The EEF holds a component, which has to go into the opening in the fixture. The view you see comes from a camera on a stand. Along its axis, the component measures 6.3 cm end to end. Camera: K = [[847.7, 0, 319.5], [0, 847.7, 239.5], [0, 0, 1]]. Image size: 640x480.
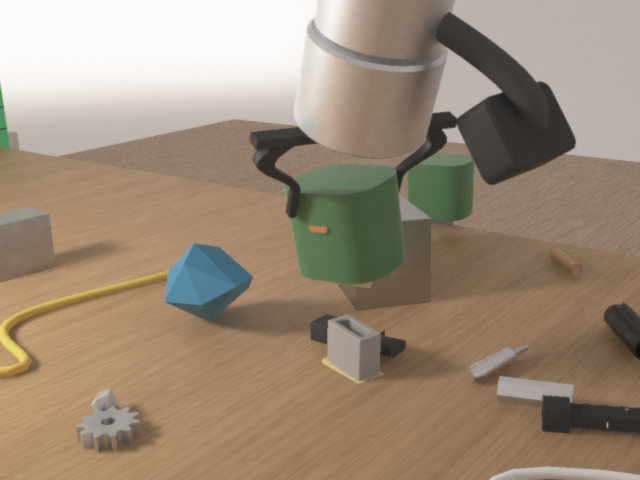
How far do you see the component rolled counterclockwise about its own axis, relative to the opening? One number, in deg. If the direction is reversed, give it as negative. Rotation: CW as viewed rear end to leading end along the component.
20
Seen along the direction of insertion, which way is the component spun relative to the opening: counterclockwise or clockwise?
It's spun counterclockwise.
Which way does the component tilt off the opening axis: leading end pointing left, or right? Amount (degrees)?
right, 9 degrees
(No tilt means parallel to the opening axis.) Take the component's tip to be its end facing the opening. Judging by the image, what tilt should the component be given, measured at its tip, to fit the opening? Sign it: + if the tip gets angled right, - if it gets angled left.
-9°
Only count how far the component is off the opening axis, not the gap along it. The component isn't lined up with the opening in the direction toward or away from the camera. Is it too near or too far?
Too near
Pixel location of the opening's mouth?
(354,326)
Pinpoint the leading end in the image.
(355,283)
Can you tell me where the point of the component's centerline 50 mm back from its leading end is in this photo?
(343,201)
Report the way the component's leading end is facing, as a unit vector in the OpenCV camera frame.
[0.15, 0.93, 0.35]
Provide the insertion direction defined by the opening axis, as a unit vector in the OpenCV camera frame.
[-0.01, 0.94, 0.35]
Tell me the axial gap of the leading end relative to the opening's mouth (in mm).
31.0 mm
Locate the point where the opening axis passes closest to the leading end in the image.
(355,278)
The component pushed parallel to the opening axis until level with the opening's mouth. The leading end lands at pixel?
(353,331)
